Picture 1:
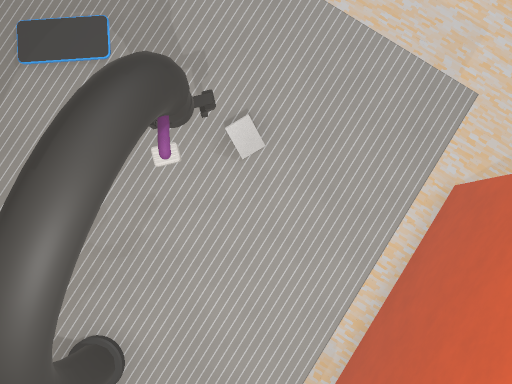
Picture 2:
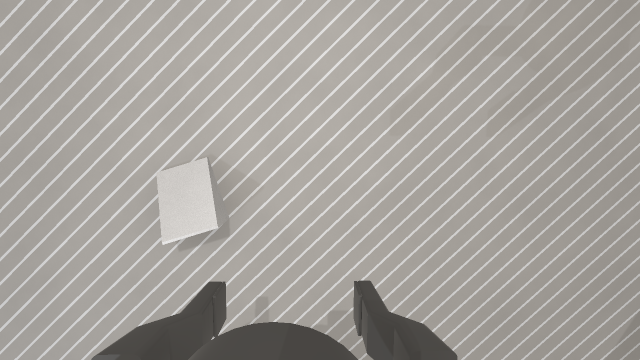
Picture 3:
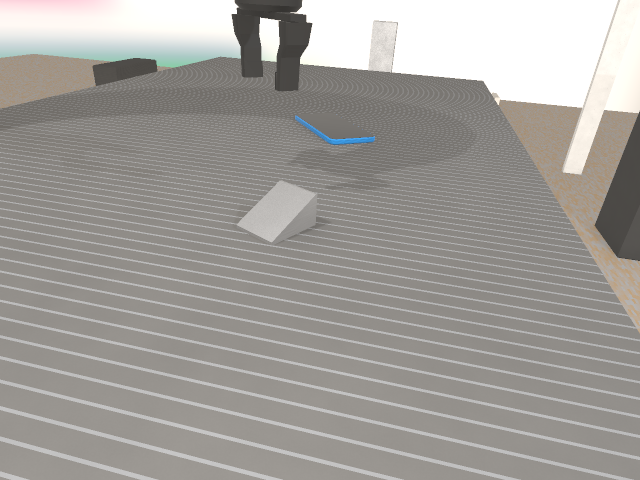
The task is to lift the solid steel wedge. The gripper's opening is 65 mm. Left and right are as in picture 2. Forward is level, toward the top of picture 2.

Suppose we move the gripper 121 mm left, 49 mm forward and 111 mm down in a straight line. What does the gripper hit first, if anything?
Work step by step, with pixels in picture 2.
Path of the gripper's tip: (290, 299) to (158, 181)
Height above the table: 107 mm to -4 mm
After 137 mm, a finger hits the solid steel wedge at (215, 210).
Answer: The solid steel wedge
